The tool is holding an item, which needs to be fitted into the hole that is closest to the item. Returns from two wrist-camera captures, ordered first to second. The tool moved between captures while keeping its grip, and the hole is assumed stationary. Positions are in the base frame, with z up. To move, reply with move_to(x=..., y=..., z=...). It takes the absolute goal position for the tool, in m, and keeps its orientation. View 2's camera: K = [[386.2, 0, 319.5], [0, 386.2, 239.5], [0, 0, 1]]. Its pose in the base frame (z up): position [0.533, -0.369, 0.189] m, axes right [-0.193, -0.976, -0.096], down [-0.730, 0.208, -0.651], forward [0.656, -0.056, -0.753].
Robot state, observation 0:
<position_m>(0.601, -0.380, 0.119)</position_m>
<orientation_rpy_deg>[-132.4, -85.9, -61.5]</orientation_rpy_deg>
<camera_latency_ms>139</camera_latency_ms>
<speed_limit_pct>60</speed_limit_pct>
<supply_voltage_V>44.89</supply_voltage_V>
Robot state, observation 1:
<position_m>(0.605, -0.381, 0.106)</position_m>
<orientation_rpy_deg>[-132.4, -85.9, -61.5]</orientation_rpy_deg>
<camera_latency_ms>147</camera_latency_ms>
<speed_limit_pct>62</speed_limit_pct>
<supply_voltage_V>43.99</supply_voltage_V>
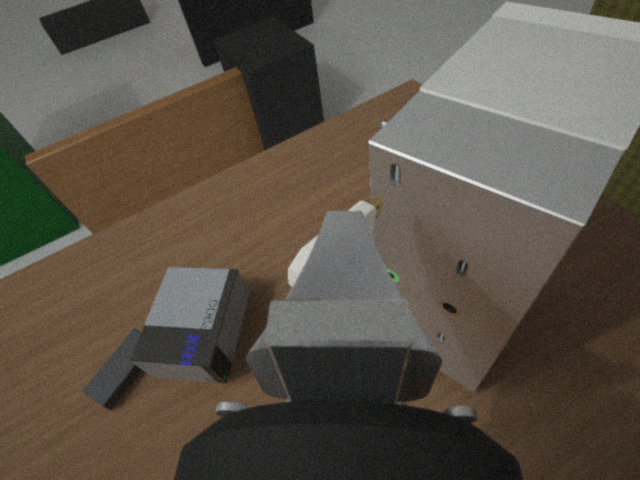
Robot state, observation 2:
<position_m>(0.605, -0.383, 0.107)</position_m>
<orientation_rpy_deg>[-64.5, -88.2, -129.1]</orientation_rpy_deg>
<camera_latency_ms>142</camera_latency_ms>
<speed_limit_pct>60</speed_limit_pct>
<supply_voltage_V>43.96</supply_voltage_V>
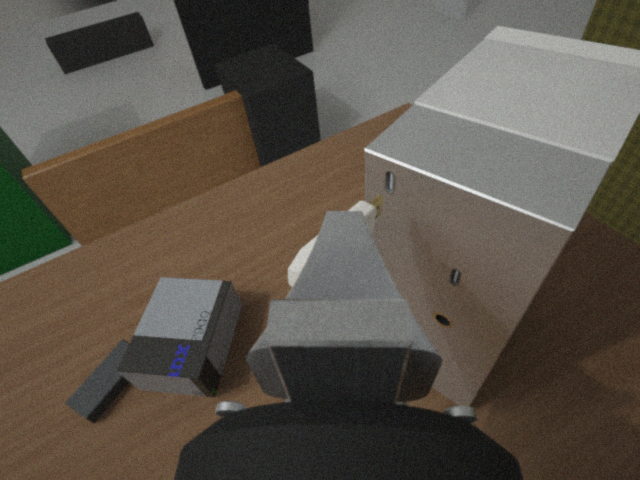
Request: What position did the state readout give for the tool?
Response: (0.605, -0.383, 0.107)
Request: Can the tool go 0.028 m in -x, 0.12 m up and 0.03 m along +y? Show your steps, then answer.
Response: Now at (0.605, -0.383, 0.107)
Move by (-0.028, 0.030, 0.120)
x: 0.605 - 0.028 = 0.577
y: -0.383 + 0.030 = -0.353
z: 0.107 + 0.120 = 0.227
Final answer: move_to(x=0.577, y=-0.353, z=0.227)
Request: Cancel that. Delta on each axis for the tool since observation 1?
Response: (0.000, -0.002, 0.001)
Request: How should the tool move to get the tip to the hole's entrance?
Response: move_to(x=0.615, y=-0.390, z=0.106)
